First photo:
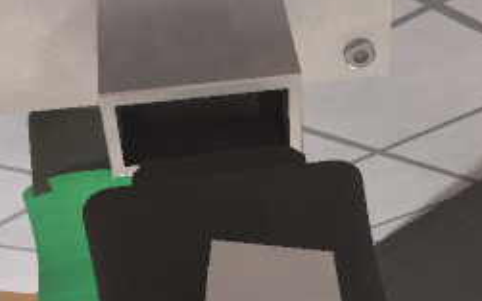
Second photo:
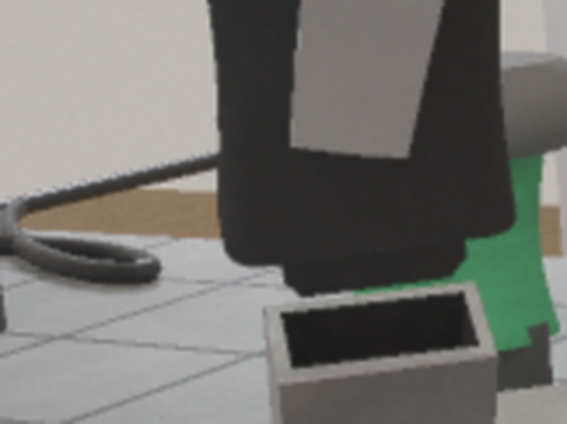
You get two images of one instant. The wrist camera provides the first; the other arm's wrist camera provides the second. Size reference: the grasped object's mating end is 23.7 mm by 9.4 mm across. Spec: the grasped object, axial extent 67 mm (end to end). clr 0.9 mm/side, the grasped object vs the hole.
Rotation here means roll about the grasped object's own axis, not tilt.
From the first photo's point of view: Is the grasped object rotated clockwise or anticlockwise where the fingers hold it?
anticlockwise
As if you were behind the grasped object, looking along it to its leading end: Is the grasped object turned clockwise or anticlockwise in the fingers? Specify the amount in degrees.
anticlockwise, 10.6°
